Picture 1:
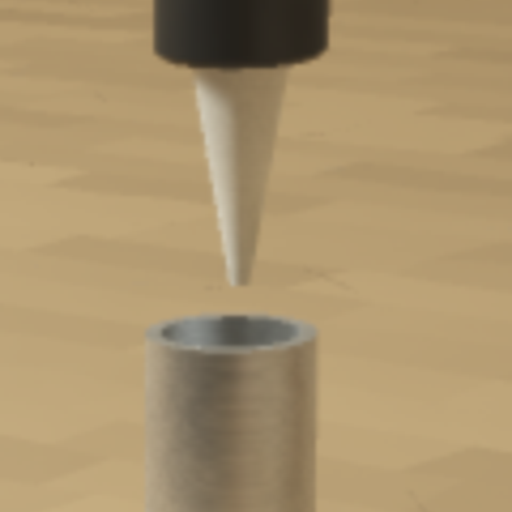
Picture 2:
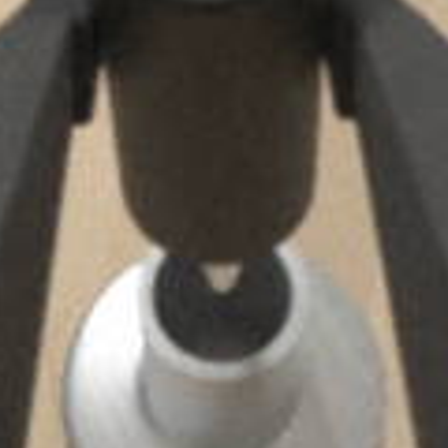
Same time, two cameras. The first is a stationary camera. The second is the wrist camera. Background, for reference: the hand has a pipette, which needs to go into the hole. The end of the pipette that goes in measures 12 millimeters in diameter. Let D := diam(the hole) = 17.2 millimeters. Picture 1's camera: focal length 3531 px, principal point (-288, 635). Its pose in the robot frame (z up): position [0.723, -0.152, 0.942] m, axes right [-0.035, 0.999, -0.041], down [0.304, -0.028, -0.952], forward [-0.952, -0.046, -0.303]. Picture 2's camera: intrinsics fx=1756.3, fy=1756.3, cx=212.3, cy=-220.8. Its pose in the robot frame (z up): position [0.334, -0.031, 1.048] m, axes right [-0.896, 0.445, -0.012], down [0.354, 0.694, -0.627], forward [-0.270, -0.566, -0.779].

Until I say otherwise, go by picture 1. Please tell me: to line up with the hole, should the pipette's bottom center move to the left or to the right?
left
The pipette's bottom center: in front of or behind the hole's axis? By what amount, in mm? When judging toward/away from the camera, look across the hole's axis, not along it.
in front, 0.3 mm
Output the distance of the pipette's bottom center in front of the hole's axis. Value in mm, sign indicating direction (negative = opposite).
0.3
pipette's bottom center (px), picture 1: (240, 283)
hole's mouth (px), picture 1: (230, 332)
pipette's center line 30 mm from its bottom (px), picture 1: (241, 37)
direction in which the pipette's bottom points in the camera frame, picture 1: [0.04, 0.95, 0.31]
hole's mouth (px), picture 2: (221, 293)
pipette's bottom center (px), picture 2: (222, 282)
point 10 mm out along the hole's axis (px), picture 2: (221, 259)
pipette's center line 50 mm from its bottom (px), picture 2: (214, 71)
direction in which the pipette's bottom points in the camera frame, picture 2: [0.02, 0.63, 0.78]
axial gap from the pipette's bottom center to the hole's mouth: 6.1 mm
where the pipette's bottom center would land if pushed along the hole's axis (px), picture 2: (223, 302)
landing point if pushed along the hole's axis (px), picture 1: (239, 332)
